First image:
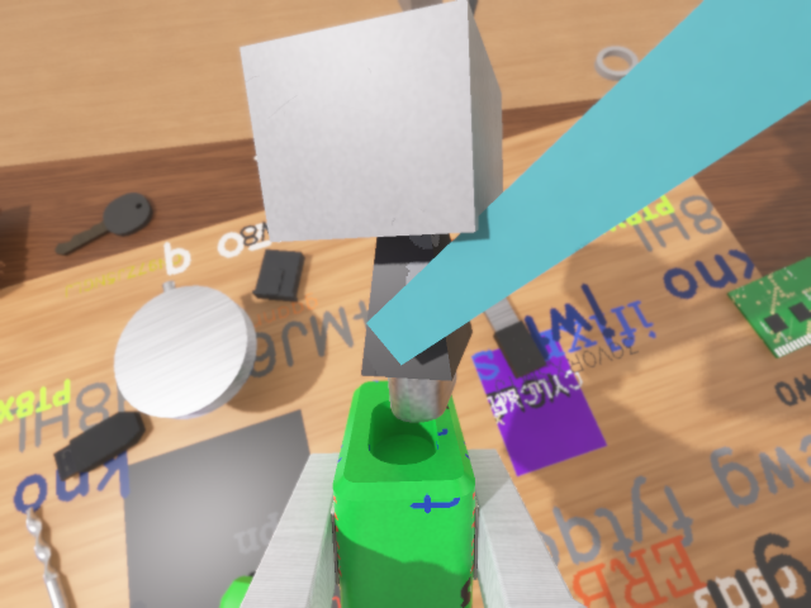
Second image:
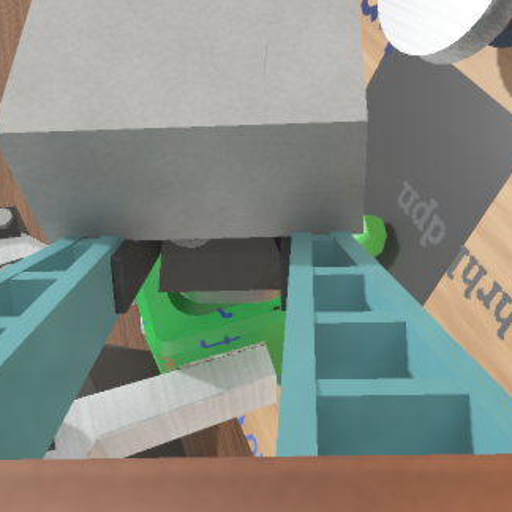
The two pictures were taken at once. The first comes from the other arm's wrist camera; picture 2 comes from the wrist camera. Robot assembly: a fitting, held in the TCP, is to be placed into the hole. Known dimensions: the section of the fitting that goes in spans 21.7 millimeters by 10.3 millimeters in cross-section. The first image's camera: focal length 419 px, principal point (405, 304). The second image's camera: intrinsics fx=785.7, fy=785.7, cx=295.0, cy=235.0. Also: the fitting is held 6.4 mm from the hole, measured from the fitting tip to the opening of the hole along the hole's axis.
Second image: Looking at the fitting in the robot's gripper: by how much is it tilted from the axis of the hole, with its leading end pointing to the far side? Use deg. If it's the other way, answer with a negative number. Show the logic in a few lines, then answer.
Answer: If it were straight, the fitting would be seen about 30° from end-on
It's seen about 33° from end-on
Its tail end leans 33 - 30 = 3° to the far side, so its leading end points to the near side
So: -3
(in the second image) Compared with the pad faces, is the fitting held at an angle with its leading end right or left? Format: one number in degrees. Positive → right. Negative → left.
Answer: 1
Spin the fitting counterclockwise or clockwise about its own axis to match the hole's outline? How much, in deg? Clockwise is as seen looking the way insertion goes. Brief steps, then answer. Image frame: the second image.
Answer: Across its leading end, its midline runs from (181, 282) to (286, 279)
Matched to the hole, that would run from (182, 296) to (283, 266)
So it's rolled about 18° clockwise
So: counterclockwise, 18°
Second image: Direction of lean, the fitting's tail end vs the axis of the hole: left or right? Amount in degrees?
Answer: left, 1°
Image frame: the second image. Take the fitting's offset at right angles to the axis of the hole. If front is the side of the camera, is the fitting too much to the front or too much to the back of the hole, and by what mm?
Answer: Too much to the front, 4.6 mm.
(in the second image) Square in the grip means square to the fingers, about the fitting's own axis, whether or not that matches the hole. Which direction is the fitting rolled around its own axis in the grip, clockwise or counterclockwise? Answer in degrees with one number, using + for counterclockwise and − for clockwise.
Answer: 0
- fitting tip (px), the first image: (426, 395)
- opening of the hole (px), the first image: (403, 426)
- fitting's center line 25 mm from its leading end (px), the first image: (417, 271)
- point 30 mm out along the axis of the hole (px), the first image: (399, 279)
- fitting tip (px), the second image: (233, 281)
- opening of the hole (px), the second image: (227, 278)
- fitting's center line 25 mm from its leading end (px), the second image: (217, 201)
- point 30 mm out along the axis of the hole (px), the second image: (210, 191)
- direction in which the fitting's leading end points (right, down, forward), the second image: [0.05, 0.58, 0.81]
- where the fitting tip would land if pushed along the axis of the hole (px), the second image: (236, 296)
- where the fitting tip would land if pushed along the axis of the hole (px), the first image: (426, 424)
